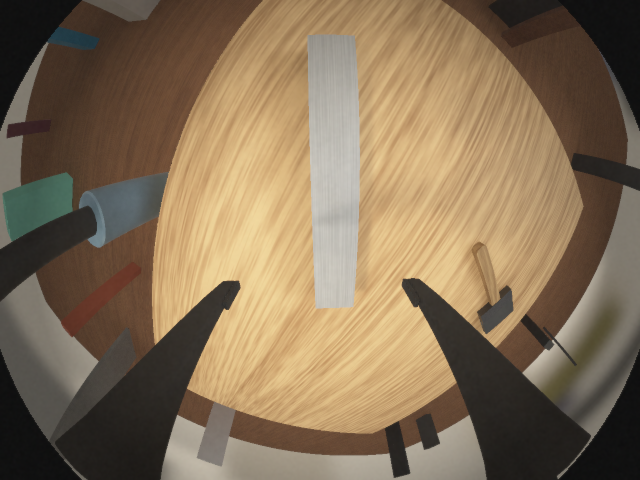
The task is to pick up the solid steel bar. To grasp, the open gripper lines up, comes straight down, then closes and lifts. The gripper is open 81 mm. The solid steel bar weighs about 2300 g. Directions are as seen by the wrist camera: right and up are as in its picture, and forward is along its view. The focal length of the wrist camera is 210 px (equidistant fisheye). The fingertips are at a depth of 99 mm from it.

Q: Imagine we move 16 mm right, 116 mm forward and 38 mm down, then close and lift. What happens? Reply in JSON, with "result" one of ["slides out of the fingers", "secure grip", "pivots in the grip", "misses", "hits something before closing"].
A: {"result": "pivots in the grip"}

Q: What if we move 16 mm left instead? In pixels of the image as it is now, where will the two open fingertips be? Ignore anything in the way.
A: (213, 282) and (372, 283)

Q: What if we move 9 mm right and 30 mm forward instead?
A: (270, 275) and (397, 272)

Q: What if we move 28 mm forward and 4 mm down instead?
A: (256, 282) and (385, 280)

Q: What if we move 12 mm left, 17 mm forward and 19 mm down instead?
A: (234, 307) and (370, 308)
